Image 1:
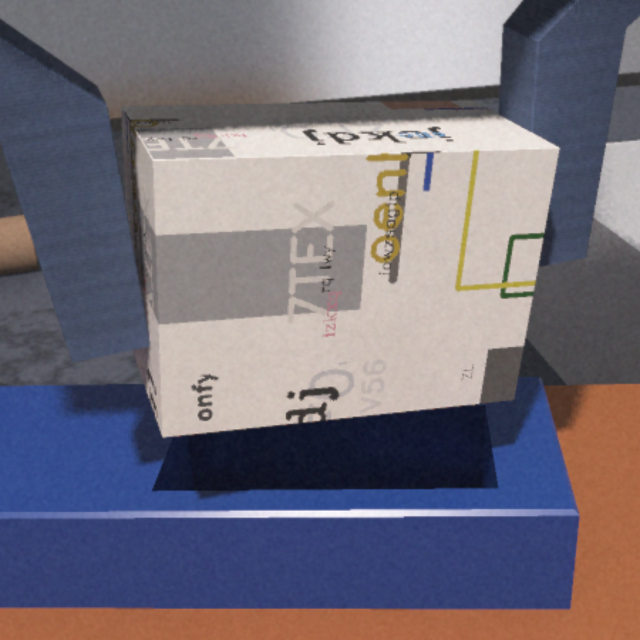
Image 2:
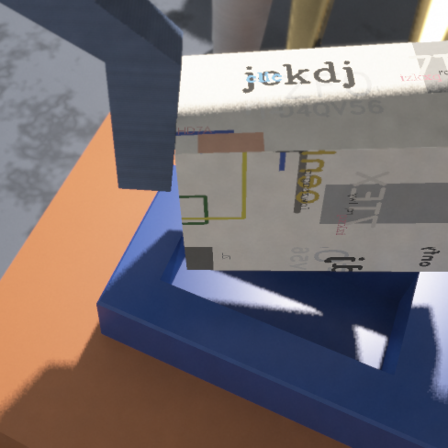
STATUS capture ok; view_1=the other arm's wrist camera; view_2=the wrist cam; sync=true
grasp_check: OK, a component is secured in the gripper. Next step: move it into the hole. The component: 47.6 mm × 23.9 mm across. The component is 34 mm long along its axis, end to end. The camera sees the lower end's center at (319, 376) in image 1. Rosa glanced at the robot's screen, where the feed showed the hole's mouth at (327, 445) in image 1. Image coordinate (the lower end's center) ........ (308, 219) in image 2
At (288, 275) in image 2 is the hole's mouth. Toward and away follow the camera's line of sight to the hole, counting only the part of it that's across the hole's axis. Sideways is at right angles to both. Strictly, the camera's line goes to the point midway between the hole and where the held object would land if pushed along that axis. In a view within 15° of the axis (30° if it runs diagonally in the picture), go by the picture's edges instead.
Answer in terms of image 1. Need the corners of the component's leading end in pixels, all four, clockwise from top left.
(133, 353), (443, 327), (513, 400), (162, 437)

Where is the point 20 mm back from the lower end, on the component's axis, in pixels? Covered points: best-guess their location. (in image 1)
(328, 235)

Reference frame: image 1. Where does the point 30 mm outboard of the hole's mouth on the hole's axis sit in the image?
(317, 251)

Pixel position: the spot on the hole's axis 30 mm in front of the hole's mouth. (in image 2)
(315, 193)

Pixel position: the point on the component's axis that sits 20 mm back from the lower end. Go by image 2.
(317, 152)

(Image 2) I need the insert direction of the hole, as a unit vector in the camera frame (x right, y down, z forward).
[0.08, 0.60, 0.79]

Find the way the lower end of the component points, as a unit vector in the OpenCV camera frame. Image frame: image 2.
[0.17, 0.65, 0.74]

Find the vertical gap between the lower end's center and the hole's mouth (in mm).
14.1

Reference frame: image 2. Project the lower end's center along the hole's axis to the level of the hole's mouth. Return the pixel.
(296, 255)

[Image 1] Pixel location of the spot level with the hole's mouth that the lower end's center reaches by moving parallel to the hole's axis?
(324, 464)

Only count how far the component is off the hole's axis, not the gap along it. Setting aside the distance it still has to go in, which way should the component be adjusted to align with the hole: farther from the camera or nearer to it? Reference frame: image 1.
Farther

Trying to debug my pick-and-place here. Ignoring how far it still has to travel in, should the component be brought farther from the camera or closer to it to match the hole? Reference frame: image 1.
Farther

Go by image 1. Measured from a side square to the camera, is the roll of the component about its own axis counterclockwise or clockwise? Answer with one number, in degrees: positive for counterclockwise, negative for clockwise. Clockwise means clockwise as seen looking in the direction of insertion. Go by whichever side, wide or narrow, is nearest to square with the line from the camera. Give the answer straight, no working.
19

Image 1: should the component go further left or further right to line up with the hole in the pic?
further right

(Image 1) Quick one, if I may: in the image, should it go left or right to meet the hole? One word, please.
right

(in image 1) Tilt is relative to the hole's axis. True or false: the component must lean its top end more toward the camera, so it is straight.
False

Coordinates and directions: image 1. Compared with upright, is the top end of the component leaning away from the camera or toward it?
toward

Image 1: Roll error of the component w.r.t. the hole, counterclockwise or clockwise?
Counterclockwise

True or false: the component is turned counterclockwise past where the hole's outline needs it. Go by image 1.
True

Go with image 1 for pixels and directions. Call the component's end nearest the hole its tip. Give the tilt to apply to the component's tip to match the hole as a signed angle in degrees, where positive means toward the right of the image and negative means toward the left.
+6°

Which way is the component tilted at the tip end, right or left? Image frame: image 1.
Left
